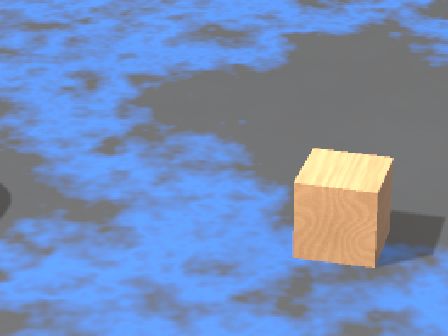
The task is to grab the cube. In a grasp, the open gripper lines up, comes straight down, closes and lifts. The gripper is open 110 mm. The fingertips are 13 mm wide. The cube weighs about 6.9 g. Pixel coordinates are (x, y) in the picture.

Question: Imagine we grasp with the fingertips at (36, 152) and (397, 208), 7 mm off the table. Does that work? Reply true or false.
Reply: false
